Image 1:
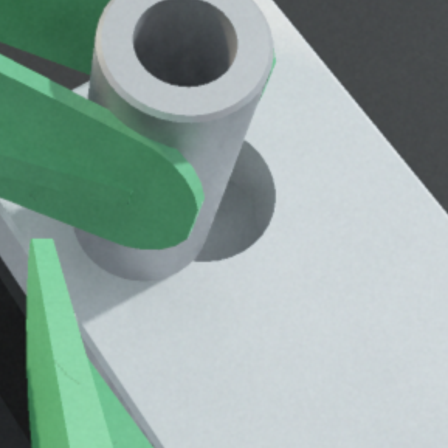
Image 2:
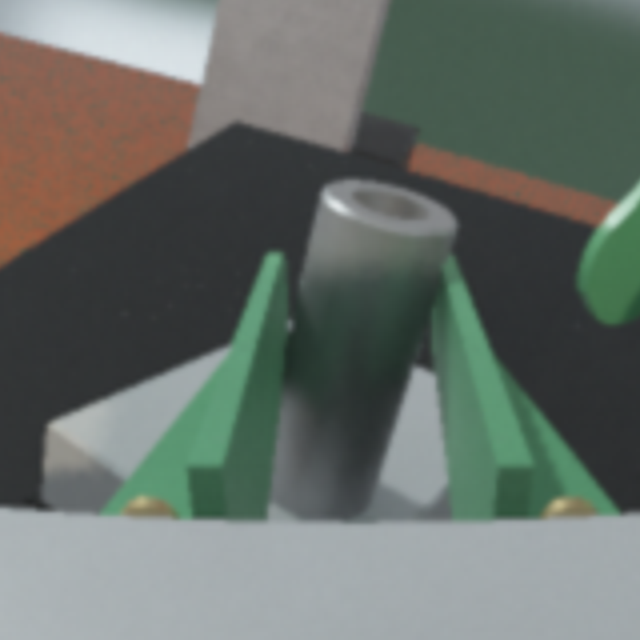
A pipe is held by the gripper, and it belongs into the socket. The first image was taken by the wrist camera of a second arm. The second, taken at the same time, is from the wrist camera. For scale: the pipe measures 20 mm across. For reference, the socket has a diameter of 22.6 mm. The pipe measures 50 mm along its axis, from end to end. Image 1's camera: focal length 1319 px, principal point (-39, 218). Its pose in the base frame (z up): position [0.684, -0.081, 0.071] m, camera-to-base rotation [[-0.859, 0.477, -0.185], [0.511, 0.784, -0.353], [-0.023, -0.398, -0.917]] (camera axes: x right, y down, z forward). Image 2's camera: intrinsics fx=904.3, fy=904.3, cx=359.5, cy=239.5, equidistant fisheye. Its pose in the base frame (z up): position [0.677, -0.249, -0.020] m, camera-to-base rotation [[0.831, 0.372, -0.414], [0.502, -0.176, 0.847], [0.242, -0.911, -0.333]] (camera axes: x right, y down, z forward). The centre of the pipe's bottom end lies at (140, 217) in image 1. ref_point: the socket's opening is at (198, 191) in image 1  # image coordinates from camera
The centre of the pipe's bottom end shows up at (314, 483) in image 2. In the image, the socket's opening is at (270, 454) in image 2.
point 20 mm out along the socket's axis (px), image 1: (219, 128)
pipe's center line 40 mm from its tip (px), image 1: (174, 83)
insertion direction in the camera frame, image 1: [0.02, 0.40, 0.92]
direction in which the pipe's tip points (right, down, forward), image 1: [0.02, 0.40, 0.92]
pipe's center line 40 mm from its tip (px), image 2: (374, 265)
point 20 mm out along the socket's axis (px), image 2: (295, 354)
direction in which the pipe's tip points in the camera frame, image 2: [-0.24, 0.91, 0.33]
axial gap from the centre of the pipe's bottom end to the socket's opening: 0.1 mm
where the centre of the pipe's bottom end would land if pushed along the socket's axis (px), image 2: (314, 483)
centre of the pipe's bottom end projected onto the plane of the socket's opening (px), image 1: (140, 217)

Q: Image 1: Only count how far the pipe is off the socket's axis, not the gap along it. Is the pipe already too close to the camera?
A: Yes

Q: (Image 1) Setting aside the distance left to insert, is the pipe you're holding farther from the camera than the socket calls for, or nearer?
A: Nearer

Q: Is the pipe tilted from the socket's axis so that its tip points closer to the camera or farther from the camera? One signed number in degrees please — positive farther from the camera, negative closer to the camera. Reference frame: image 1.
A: 0

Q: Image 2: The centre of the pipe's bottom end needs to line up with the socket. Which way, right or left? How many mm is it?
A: left, 8.4 mm

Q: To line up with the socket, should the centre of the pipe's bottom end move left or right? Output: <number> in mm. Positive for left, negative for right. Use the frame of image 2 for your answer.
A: 8.4

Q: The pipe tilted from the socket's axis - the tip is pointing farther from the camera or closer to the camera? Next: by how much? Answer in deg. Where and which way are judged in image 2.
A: 0°
